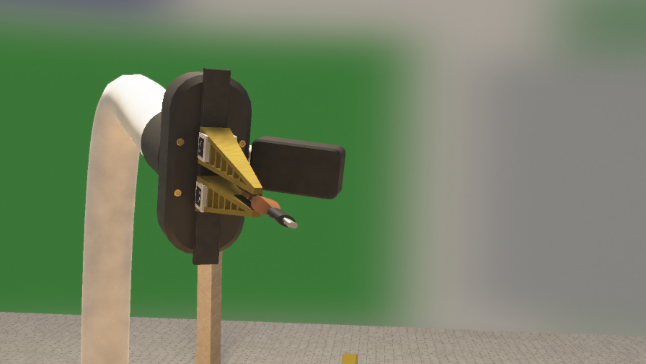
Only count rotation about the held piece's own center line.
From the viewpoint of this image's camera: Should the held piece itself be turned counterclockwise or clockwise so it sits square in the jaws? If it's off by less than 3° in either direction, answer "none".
counterclockwise
